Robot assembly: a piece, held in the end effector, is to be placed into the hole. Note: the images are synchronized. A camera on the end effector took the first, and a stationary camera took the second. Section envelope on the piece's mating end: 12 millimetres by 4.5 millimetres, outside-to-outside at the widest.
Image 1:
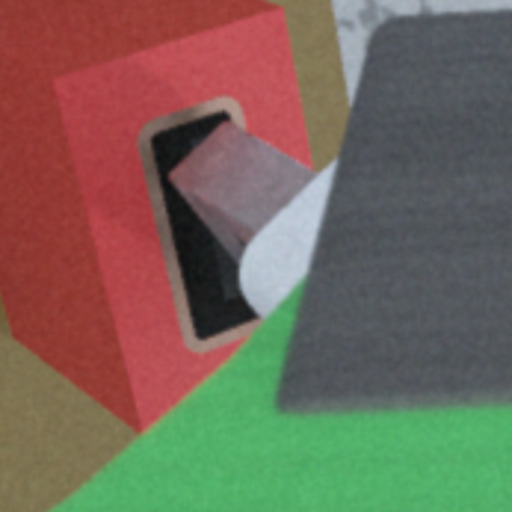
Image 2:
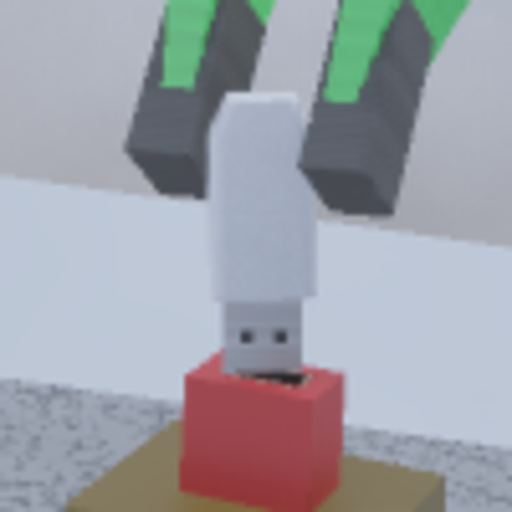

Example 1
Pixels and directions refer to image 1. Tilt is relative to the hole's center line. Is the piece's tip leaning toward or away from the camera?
It's leaning toward the camera.

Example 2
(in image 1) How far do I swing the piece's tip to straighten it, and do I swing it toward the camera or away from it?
2°, away from the camera

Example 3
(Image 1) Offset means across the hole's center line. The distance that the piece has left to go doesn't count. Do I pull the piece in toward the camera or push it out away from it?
Pull it in toward the camera, 1.2 mm.

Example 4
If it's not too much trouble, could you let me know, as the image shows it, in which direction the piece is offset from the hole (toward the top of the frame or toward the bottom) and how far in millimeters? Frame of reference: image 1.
Toward the top of the frame, 1.4 mm

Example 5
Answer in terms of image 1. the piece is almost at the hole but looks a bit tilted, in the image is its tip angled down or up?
its tip is angled up.

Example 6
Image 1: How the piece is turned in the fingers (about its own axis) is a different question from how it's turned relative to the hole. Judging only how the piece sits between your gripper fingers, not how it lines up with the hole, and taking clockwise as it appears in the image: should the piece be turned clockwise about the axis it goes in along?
Yes

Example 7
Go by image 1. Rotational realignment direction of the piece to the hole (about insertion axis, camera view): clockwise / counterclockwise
clockwise
